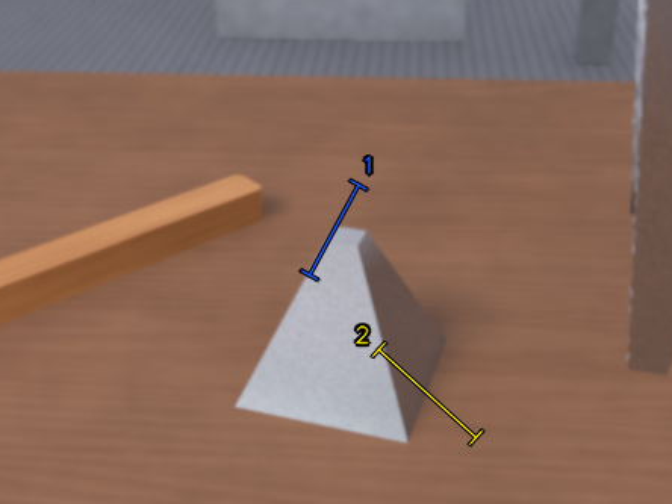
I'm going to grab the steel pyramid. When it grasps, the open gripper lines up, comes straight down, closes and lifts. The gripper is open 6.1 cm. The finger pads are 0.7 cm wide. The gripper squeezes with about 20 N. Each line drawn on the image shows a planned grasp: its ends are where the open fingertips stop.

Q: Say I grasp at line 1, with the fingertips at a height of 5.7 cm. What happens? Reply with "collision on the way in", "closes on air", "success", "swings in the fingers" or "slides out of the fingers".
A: closes on air
